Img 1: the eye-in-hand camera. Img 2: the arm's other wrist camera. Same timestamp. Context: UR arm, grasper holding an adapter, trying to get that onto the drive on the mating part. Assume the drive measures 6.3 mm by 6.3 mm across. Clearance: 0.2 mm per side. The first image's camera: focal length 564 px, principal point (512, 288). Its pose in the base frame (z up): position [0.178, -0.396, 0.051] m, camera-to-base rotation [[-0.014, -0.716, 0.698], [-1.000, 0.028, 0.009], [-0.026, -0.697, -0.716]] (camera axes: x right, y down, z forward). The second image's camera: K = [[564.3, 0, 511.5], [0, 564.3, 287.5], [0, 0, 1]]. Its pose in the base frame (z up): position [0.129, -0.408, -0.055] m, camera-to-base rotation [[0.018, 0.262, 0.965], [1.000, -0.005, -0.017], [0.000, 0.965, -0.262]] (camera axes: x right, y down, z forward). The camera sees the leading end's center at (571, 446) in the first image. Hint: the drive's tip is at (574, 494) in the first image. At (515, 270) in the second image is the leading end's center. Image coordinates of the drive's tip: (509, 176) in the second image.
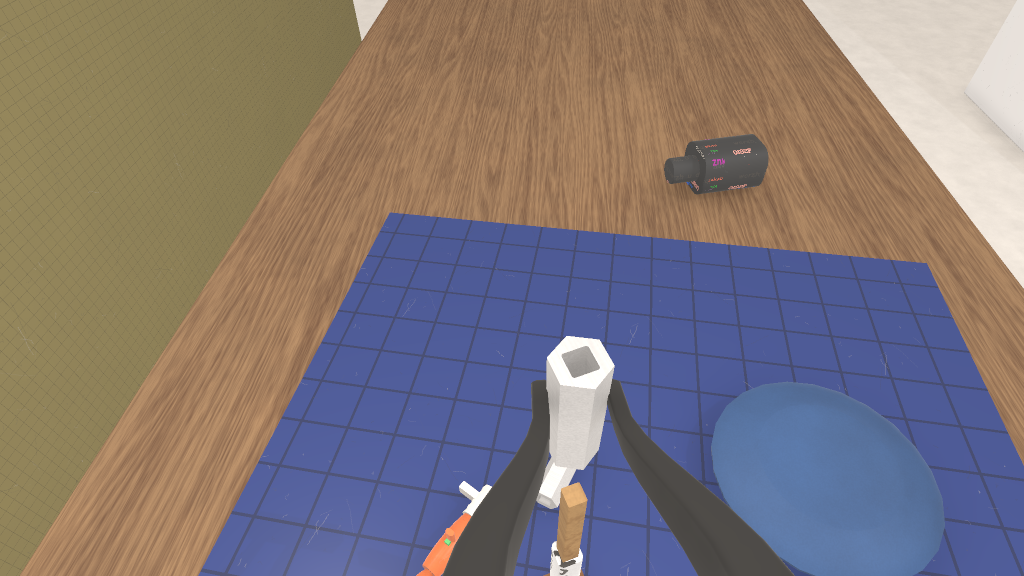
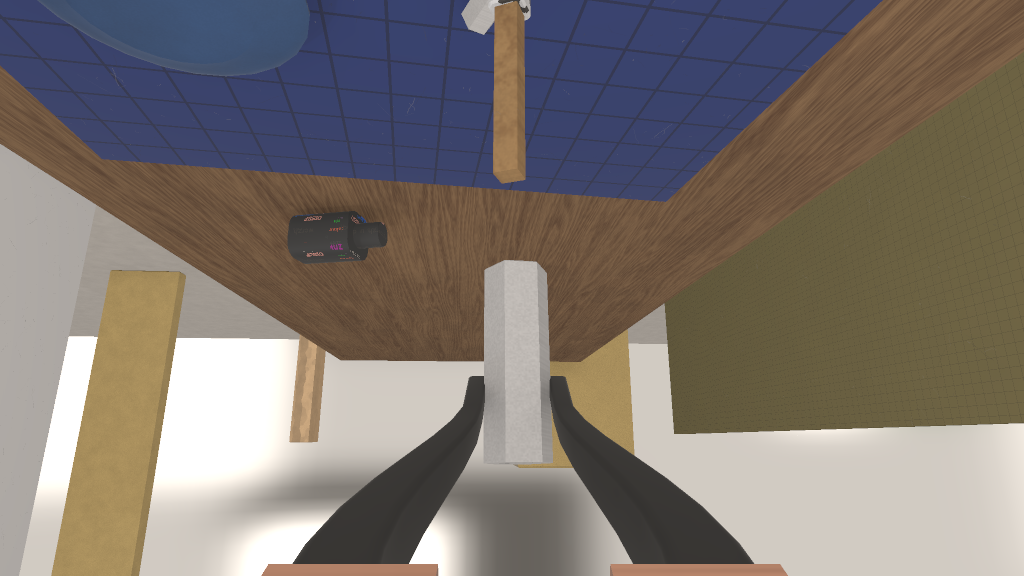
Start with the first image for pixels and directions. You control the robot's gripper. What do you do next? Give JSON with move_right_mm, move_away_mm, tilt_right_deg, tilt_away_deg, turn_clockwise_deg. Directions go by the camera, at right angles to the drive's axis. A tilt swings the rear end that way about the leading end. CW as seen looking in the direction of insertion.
{"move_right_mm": 2.2, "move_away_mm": -3.6, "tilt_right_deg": 0, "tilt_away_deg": 4, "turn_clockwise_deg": 1}

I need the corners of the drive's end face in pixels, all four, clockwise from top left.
(560, 488), (579, 481), (588, 500), (568, 507)

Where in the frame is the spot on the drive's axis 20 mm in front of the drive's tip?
(577, 463)

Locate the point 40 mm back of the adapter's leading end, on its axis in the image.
(579, 370)

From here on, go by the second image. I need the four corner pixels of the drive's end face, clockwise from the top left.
(492, 172), (517, 168), (526, 179), (501, 183)

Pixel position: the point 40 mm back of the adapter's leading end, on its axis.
(518, 444)

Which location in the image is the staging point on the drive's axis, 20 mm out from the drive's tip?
(509, 254)

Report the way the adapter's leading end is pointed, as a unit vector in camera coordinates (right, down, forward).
[-0.01, -0.94, 0.33]

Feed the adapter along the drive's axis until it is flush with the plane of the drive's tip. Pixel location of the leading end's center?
(515, 183)

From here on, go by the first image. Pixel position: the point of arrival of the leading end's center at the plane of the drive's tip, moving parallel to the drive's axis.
(568, 482)

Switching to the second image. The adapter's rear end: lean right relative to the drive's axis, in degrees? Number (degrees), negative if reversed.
+1

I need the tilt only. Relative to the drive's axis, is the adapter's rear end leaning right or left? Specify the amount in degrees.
Right, 1°

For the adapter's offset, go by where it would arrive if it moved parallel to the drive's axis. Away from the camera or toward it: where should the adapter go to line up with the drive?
Toward it

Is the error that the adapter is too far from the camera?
Yes

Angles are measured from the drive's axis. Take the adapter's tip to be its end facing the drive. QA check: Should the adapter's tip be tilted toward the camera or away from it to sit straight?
The tip should be tilted 4° toward the camera.

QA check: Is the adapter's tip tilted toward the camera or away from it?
The tip is tilted 4° away from the camera.
